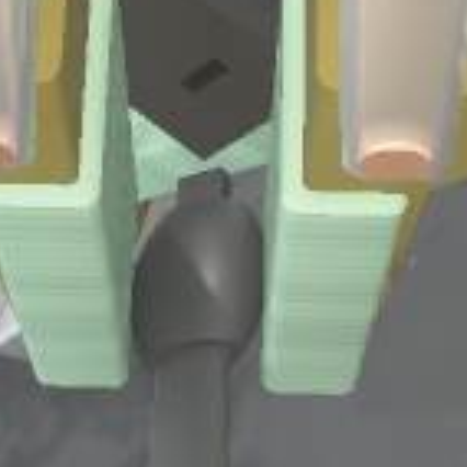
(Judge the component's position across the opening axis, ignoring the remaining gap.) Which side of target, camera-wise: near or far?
Far.
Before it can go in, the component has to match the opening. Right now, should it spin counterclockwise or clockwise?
counterclockwise
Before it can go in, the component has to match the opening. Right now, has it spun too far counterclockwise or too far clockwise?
clockwise
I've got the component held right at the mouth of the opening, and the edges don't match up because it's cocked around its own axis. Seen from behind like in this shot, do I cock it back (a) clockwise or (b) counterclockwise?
b
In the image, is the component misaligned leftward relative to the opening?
No
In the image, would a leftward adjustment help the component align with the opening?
Yes
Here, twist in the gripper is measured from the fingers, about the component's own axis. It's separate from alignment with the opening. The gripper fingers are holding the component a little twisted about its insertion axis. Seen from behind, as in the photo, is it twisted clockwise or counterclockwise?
Counterclockwise
